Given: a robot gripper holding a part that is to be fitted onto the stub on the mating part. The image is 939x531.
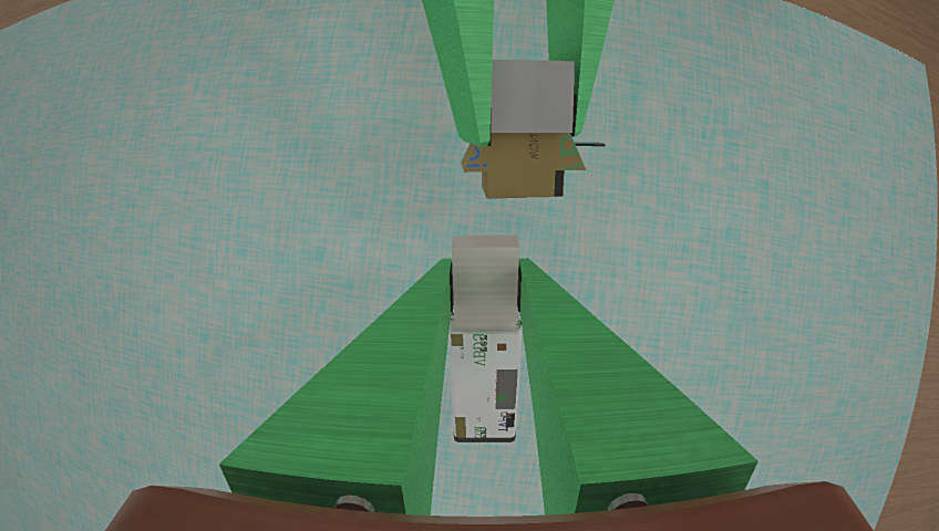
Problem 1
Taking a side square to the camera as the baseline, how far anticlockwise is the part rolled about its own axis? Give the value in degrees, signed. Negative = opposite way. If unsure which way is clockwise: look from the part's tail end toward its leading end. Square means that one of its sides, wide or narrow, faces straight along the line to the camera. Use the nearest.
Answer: 11
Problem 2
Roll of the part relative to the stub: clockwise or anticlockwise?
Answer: anticlockwise
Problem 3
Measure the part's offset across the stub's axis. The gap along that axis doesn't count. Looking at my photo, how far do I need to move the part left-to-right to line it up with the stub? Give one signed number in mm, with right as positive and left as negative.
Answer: -12.7 mm
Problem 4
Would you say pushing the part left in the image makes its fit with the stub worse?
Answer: No
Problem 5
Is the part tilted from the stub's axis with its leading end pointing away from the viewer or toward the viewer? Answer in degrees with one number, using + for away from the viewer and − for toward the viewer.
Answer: -3
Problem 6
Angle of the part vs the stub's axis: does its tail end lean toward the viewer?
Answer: no
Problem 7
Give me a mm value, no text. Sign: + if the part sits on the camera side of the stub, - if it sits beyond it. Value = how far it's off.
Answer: -24.8
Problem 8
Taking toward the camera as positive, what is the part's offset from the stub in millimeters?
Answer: -24.8 mm
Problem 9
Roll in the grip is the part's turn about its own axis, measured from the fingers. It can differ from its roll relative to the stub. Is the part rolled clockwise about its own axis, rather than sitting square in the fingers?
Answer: yes
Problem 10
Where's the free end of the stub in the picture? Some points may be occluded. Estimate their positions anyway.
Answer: (485, 241)
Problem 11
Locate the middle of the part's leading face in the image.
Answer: (521, 191)
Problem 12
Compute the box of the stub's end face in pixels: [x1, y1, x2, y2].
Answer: [451, 235, 519, 247]
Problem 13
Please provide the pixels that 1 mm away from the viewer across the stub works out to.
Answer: 1.3
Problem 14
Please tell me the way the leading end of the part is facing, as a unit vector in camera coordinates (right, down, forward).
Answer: [0.02, 0.91, 0.42]
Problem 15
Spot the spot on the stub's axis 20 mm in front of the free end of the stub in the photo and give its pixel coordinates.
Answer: (485, 184)
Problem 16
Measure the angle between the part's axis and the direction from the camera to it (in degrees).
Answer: 74
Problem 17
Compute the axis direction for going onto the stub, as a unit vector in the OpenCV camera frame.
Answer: [0.02, 0.88, 0.47]
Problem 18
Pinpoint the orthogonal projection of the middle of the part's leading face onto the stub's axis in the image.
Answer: (485, 215)
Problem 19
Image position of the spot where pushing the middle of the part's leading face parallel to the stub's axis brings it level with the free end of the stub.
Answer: (521, 214)
